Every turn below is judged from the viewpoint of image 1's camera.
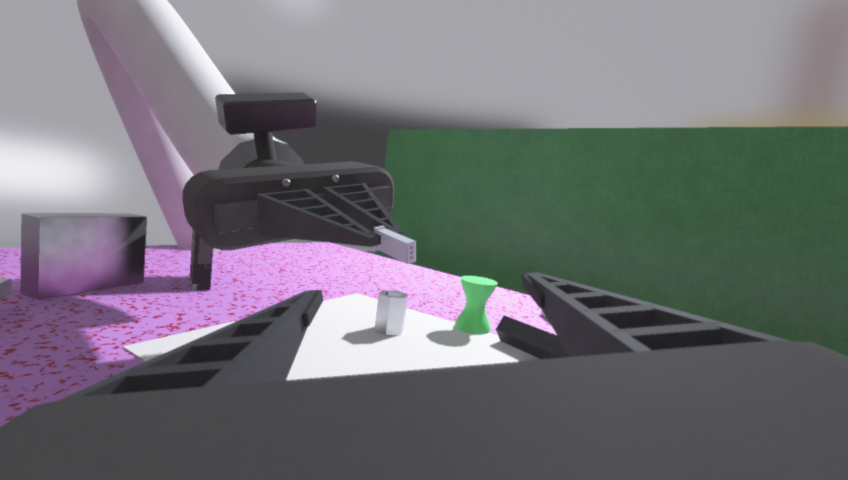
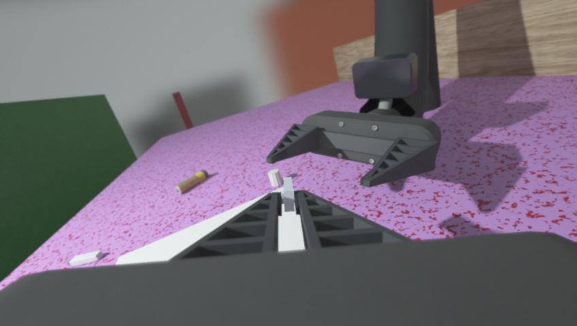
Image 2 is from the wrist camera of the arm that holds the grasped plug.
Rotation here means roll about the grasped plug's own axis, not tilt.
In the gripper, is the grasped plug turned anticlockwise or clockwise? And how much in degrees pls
Anticlockwise, 2°

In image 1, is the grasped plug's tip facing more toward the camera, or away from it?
Toward
